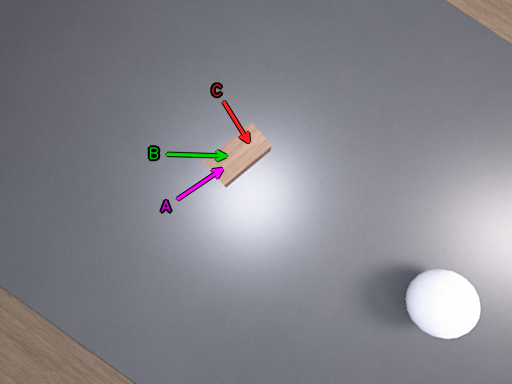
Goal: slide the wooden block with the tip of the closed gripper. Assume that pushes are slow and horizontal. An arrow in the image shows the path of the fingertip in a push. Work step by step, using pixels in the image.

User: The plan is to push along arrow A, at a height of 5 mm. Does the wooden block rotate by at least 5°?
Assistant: Center of mass: [238, 156]
Path: [178, 198] to [221, 169]
The line of the push goes through the center of mass.
That leaves almost no lever to turn it.
Answer: No
